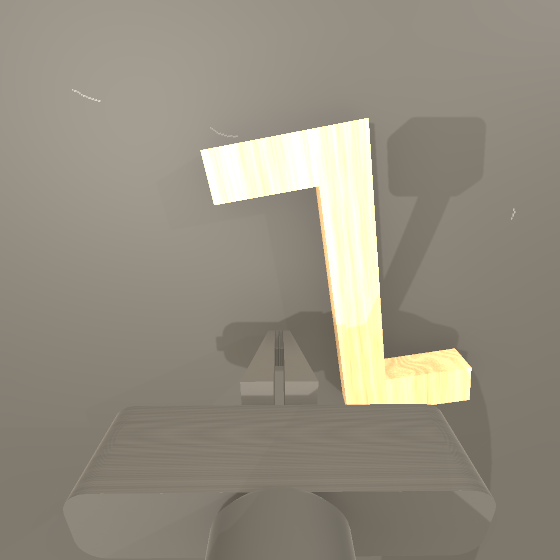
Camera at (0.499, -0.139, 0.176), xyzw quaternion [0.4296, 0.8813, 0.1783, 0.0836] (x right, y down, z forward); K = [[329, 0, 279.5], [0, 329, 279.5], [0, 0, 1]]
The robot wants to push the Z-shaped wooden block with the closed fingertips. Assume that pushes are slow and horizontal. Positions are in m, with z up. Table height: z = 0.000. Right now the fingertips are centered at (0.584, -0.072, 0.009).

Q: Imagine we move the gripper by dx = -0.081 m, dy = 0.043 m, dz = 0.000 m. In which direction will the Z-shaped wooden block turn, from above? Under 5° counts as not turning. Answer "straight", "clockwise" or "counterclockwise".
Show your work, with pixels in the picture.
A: The push goes from (279, 338) to (430, 280).
In the picture, it goes mostly right.
The center of mass is at (352, 287).
The push's line passes below the center of mass.
Pushing right, below the center of mass, turns it counterclockwise.
Answer: counterclockwise
